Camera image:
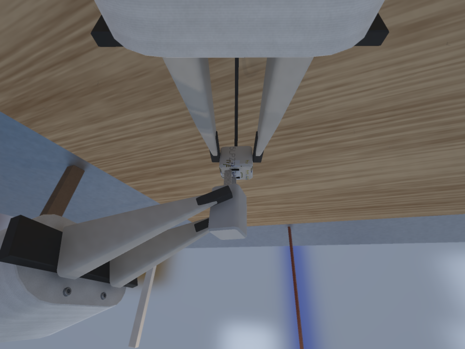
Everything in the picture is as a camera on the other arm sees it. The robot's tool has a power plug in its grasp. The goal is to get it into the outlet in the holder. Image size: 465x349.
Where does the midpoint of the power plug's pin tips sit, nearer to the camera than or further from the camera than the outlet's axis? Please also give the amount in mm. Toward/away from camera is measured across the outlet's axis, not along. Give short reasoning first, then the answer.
Tip at (230, 173), outlet at (235, 173)
Gap along the axis ≈ 2.4 mm
Pushed straight in, it lands at (230, 171)
Its miss has a component of 2.0 px nearer to the camera
Scale that way ≈ 0.64 px/mm
Offset = 2.0 / 0.64 = 3.1 mm
Final answer: Nearer, 3.1 mm
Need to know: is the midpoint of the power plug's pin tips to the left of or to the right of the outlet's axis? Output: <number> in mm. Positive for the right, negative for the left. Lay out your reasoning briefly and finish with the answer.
Tip at (230, 173), outlet at (235, 173)
Gap along the axis ≈ 2.4 mm
Pushed straight in, it lands at (230, 171)
Its miss has a component of 4.6 px to the left
Scale that way ≈ 1.09 px/mm
Offset = 4.6 / 1.09 = 4.2 mm
Final answer: -4.2
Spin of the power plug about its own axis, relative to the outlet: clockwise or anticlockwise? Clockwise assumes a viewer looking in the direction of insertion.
Anticlockwise
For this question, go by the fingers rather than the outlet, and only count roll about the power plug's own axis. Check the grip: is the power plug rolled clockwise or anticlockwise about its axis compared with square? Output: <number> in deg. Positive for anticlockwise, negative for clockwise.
13
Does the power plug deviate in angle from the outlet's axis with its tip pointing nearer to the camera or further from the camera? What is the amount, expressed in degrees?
Nearer, 2 degrees
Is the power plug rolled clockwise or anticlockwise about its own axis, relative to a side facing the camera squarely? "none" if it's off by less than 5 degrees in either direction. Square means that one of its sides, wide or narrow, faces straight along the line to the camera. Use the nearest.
Anticlockwise
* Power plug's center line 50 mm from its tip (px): (228, 228)
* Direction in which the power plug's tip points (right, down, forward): [0.03, -0.84, 0.55]
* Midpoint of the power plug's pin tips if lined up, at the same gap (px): (235, 176)
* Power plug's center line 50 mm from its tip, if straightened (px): (228, 227)
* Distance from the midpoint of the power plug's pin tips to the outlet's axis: 5.2 mm
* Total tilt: 2 degrees
